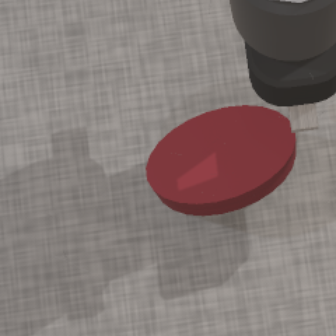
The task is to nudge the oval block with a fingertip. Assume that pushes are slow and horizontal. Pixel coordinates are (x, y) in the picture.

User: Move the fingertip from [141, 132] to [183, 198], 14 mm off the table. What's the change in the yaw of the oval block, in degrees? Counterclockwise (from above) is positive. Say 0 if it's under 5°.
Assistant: 34
